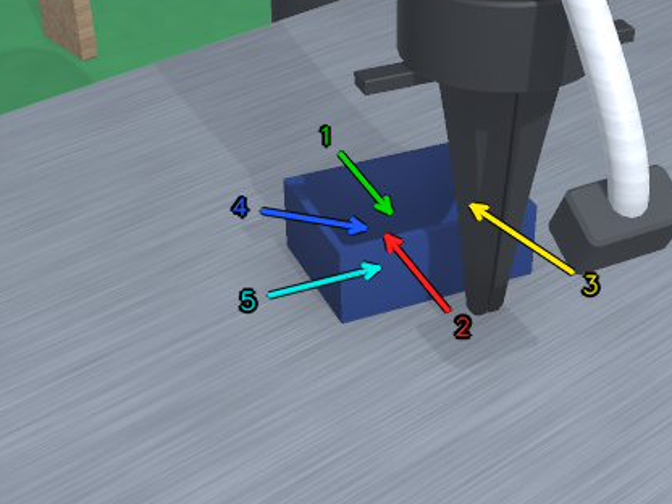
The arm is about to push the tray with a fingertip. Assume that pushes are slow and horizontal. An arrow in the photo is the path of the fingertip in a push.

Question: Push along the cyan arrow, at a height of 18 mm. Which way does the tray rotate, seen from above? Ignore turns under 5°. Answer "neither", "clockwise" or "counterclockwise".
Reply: counterclockwise
